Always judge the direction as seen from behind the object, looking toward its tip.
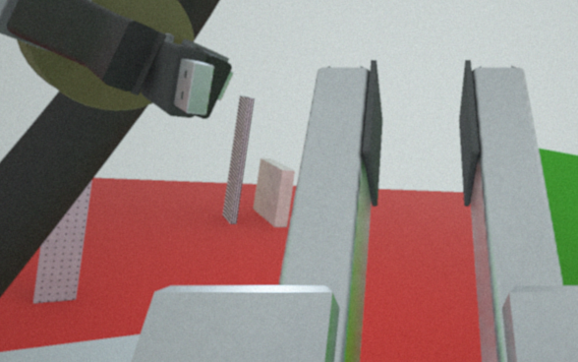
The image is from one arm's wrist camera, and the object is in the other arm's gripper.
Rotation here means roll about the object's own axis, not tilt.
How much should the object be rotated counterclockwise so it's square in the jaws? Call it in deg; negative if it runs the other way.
14
